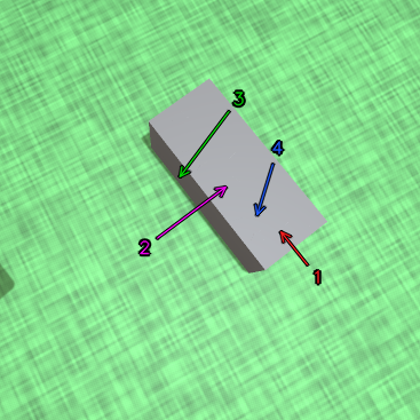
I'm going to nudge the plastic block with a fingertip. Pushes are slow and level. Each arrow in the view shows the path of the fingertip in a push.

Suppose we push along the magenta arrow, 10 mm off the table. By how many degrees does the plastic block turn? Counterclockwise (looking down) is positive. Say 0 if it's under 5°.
0
